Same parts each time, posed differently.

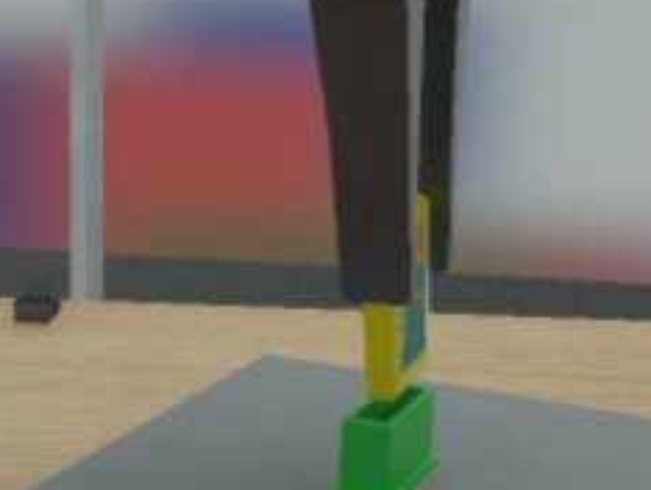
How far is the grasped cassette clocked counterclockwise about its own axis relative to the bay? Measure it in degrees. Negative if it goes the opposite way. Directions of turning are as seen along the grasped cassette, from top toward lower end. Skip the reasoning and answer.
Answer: 2

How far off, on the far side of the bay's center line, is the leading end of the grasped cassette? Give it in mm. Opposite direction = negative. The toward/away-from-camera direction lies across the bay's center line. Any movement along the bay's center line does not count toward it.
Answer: -3.8
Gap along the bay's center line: 5.9 mm

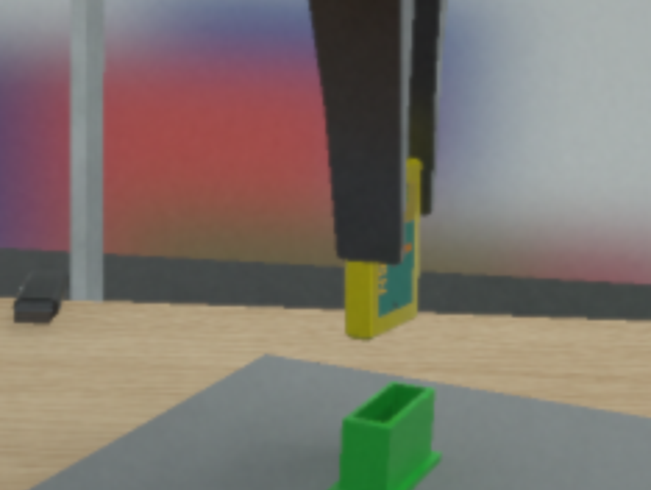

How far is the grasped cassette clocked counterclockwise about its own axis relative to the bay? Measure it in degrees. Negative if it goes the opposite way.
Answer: -5

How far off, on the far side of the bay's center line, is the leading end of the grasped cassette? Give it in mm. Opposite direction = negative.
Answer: 20.7
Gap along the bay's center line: 10.9 mm

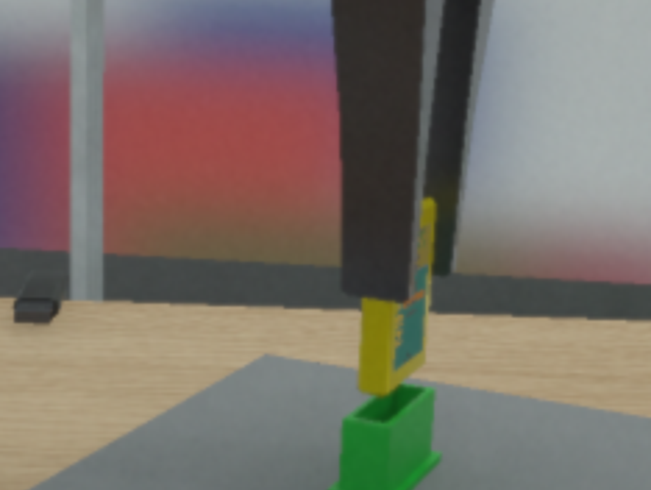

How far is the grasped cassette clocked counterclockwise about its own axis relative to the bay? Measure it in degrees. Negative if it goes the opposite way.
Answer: 0

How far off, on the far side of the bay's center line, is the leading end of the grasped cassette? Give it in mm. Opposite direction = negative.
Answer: 0.0
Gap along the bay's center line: 5.0 mm

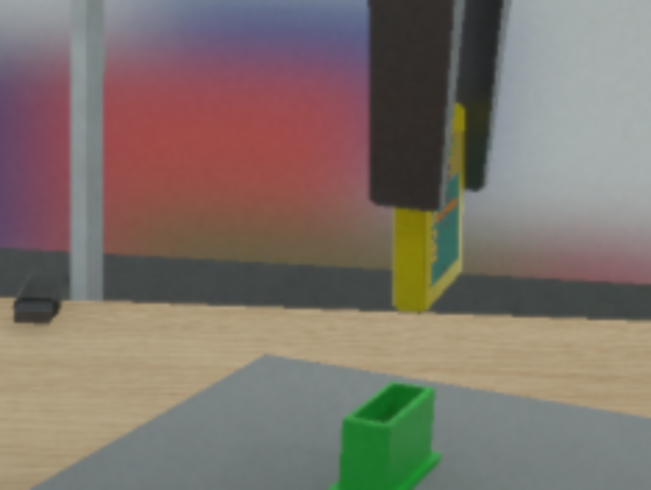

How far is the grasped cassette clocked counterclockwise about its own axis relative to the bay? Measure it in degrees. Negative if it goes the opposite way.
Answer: 0
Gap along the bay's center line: 25.1 mm

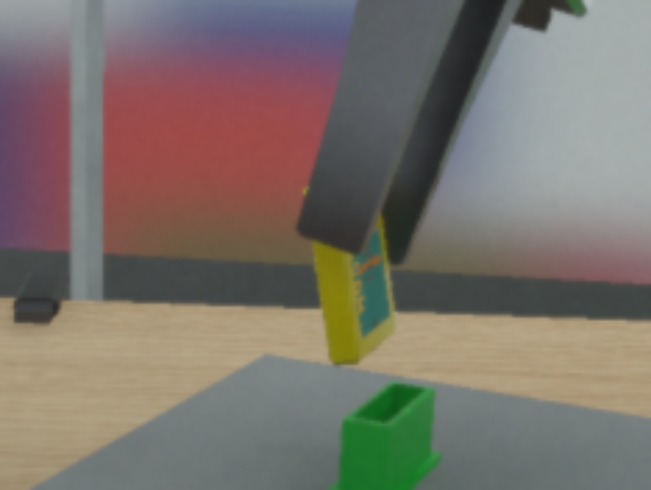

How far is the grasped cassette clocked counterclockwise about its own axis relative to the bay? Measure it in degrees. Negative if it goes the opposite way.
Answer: 2

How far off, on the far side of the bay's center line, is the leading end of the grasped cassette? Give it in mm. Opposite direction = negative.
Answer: 0.9
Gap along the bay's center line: 11.4 mm

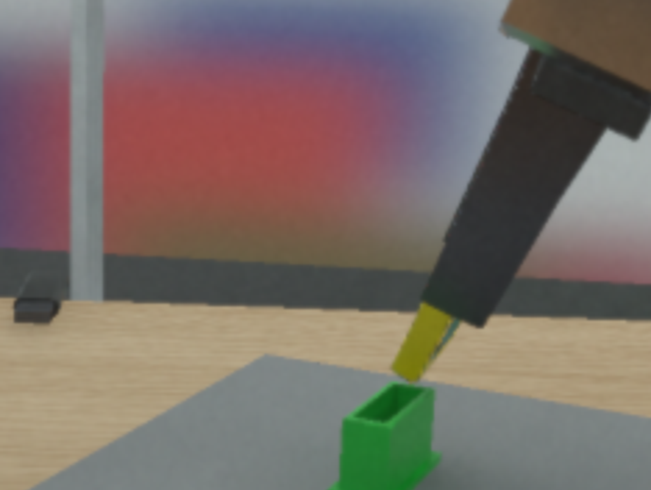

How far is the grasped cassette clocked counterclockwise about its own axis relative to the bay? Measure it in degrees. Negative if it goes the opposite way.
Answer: 1

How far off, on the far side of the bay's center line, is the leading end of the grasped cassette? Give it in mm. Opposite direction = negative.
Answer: 14.7
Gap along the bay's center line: 6.7 mm

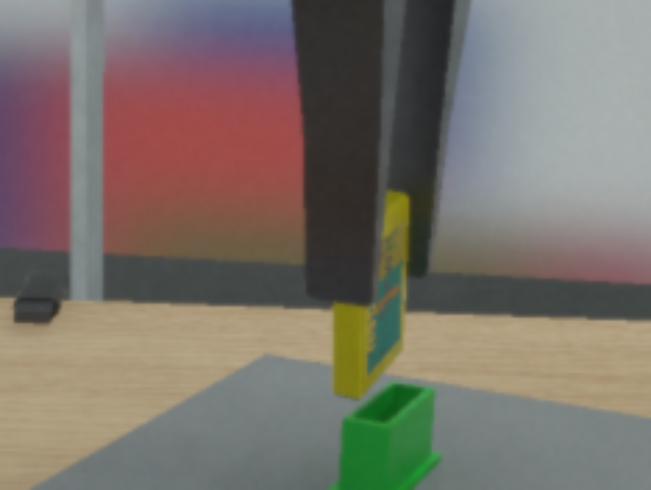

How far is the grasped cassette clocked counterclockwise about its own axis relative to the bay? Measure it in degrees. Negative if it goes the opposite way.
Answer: -1

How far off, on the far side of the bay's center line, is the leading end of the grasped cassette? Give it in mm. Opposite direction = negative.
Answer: 3.8
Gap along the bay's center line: 5.0 mm

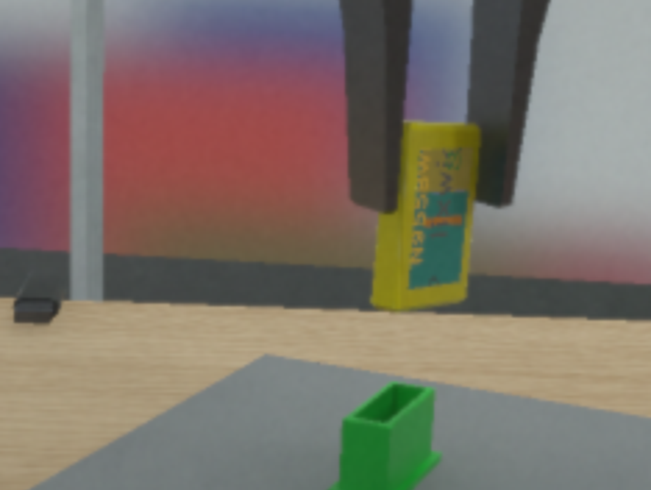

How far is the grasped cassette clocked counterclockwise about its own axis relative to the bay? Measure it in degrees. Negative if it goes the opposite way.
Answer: -17

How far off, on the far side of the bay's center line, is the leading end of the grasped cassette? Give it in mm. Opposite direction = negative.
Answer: -1.5
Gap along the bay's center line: 22.6 mm
